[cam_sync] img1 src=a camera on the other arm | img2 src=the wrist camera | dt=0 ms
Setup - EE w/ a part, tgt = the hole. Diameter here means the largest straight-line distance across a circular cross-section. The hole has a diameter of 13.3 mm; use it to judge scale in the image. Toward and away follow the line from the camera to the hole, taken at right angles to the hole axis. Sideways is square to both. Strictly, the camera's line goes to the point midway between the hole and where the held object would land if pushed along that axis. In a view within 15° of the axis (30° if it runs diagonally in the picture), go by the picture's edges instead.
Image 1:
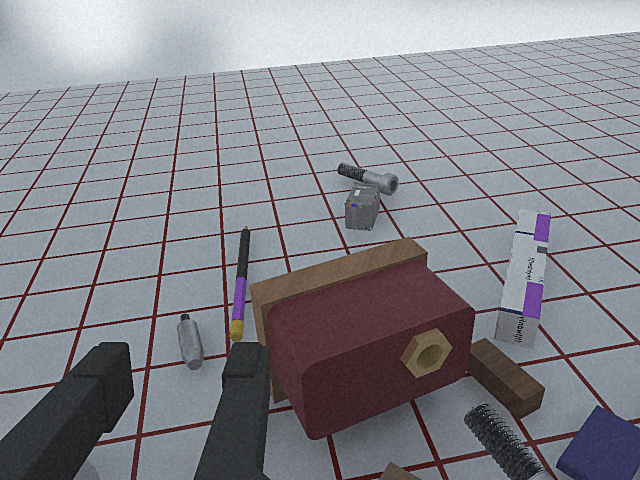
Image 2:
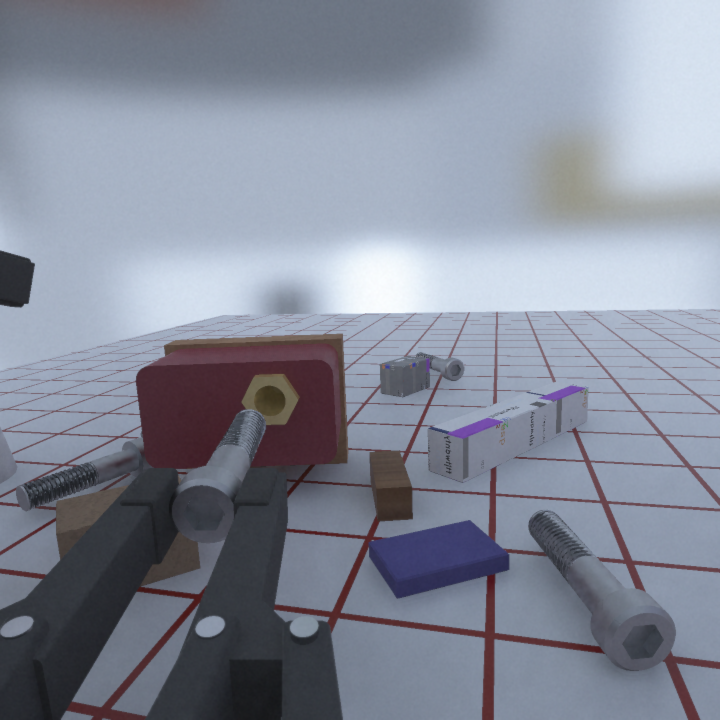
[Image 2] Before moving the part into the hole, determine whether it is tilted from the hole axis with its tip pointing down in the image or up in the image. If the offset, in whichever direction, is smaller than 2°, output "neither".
Up
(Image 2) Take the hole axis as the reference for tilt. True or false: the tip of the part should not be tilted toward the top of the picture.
True
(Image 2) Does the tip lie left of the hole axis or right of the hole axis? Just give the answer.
Left
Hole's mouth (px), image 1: (429, 356)
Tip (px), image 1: (475, 412)
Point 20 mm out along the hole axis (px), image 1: (458, 389)
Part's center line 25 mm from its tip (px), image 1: (522, 468)
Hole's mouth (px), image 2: (269, 401)
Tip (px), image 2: (250, 424)
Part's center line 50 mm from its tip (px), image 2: (213, 494)
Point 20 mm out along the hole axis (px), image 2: (260, 415)
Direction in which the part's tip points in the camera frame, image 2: [0.00, -0.27, 0.96]
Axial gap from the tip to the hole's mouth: 32.3 mm
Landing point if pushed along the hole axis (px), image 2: (266, 399)
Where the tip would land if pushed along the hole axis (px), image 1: (427, 356)
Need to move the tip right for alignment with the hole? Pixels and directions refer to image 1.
Yes
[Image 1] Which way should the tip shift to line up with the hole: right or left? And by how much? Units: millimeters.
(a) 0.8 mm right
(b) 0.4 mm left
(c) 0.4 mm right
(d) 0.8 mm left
a
